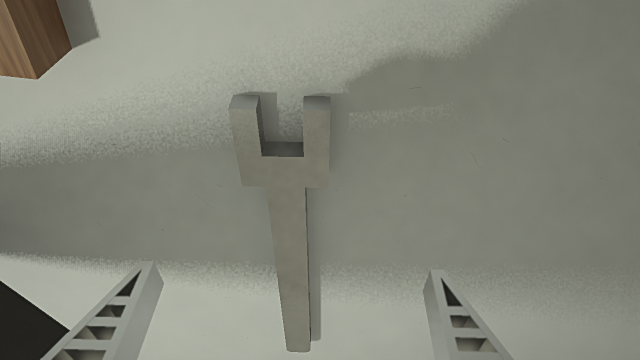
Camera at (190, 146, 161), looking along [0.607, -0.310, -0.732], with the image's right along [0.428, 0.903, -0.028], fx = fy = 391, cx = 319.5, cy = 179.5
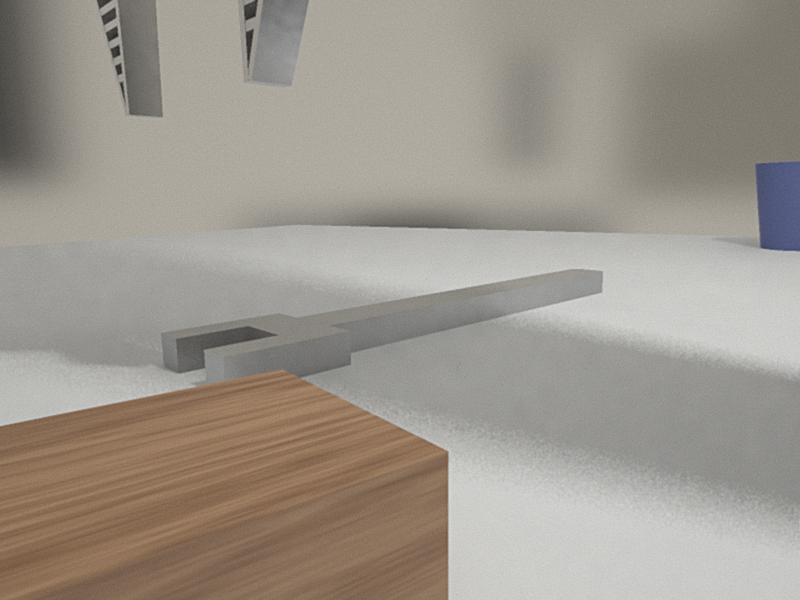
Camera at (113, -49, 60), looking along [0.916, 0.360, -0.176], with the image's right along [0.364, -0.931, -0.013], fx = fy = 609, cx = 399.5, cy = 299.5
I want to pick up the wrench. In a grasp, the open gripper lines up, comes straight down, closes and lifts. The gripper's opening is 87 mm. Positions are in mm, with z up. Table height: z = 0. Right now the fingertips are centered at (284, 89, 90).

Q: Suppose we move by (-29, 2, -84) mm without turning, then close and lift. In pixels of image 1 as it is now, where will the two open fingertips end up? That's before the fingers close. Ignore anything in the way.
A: (180, 72) and (379, 76)

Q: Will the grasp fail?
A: Yes.

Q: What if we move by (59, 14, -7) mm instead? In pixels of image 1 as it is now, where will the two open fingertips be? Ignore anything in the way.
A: (286, 324) and (493, 330)

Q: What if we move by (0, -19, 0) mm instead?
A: (115, 285) and (370, 292)

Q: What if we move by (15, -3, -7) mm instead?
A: (187, 280) and (427, 287)

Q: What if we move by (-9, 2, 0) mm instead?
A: (144, 255) and (425, 263)
